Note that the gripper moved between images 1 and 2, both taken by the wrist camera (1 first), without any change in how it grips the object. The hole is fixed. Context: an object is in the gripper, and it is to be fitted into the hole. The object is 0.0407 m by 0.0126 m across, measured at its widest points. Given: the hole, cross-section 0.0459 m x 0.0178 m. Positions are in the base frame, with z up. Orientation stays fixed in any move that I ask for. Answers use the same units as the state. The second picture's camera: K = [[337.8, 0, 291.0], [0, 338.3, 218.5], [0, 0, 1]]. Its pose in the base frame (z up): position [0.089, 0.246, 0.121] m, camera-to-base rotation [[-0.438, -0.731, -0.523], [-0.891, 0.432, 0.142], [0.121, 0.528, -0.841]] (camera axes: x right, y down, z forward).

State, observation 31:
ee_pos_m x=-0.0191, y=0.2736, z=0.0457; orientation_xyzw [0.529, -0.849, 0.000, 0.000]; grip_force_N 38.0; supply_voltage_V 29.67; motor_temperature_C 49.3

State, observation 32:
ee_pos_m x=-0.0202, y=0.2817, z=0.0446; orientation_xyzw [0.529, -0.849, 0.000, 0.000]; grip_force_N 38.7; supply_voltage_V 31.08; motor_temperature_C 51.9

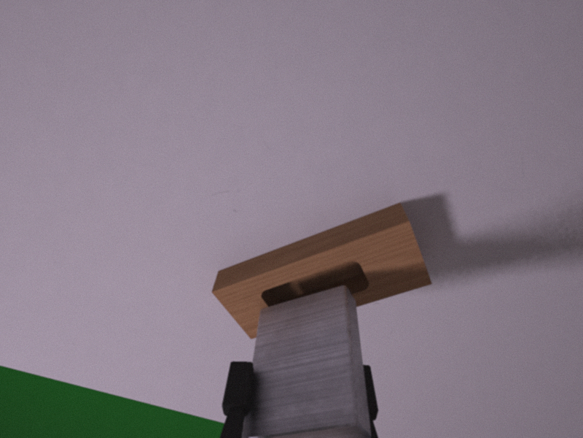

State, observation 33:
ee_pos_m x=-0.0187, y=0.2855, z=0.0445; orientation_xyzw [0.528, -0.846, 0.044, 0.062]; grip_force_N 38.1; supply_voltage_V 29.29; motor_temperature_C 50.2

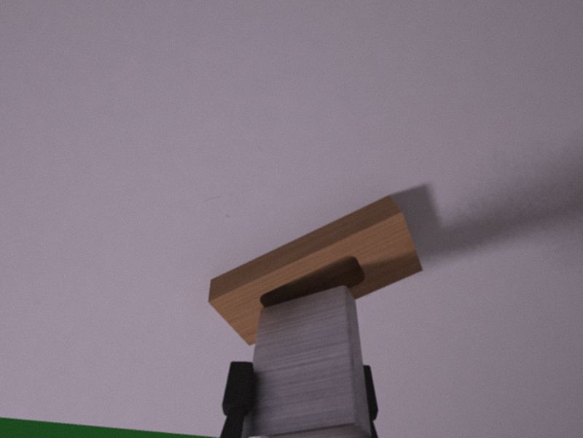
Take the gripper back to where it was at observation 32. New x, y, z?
x=-0.0202, y=0.2817, z=0.0446
